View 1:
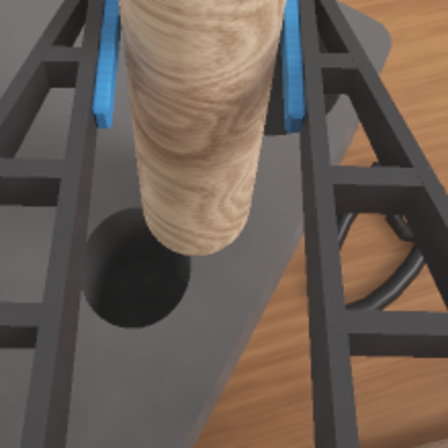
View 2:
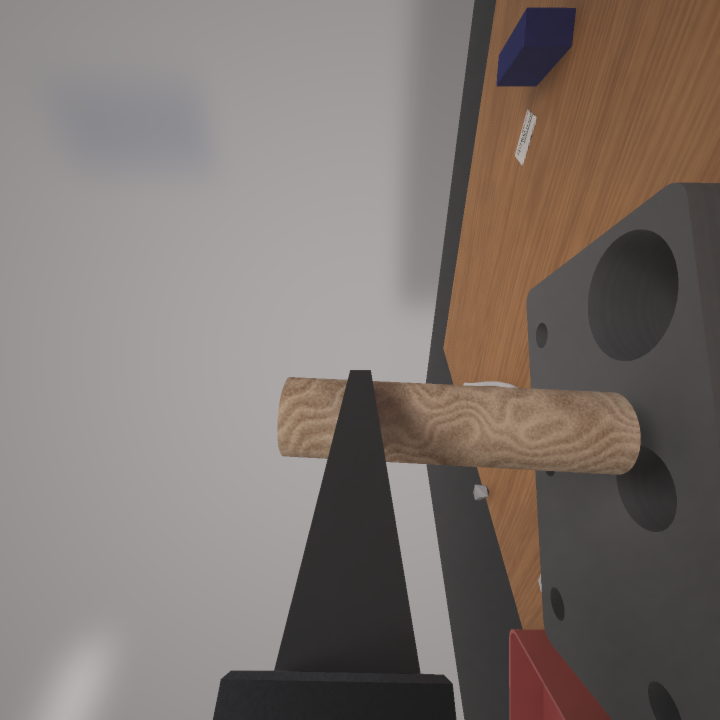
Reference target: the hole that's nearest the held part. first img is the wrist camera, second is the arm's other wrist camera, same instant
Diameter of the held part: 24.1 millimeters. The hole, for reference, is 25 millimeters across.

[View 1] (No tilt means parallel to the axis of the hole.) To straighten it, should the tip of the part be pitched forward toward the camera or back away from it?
The tip should be pitched back away from the camera.
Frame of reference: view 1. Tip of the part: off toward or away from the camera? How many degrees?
Toward, 2°
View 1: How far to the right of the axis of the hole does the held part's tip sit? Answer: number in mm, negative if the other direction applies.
14.6
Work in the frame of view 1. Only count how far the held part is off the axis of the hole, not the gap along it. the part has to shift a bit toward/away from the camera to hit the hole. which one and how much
toward, 9.4 mm
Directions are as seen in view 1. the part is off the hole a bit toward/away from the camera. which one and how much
away, 9.4 mm
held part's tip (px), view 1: (196, 197)
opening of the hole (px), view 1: (135, 265)
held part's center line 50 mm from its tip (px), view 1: (199, 91)
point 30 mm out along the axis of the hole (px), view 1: (127, 225)
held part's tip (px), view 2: (612, 432)
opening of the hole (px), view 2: (643, 487)
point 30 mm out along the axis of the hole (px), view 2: (544, 485)
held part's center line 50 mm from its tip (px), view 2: (443, 424)
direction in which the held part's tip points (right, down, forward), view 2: [1.00, 0.05, -0.03]
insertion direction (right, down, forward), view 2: [1.00, 0.01, -0.01]
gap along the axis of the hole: 11.6 mm
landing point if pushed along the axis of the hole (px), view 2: (651, 433)
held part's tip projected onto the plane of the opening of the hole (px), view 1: (195, 214)
